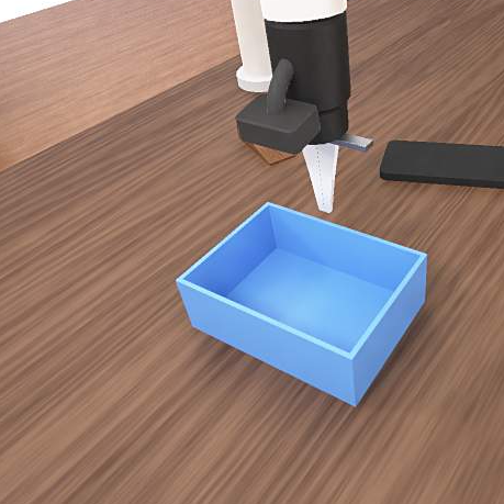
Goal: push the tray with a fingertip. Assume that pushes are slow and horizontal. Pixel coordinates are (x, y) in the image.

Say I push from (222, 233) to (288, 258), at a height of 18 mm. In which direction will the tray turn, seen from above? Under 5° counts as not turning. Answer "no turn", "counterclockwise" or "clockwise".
clockwise
